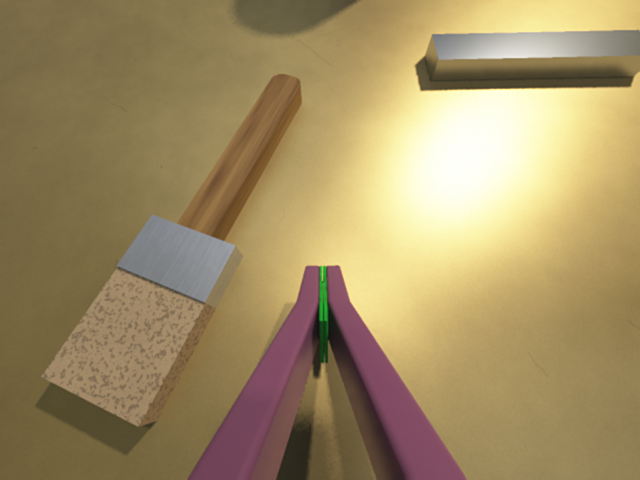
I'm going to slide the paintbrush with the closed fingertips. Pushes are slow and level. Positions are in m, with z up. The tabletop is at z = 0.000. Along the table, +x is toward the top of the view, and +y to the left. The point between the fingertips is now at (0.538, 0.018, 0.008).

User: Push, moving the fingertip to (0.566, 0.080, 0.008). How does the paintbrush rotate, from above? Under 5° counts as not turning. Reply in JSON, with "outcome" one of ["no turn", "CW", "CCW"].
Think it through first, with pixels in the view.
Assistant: The push goes from (323, 283) to (188, 224).
In the view, it goes mostly left.
The center of mass is at (200, 233).
The push's line passes through the center of mass.
Pushing left, through the center of mass, slides it with almost no turn.
Answer: {"outcome": "no turn"}
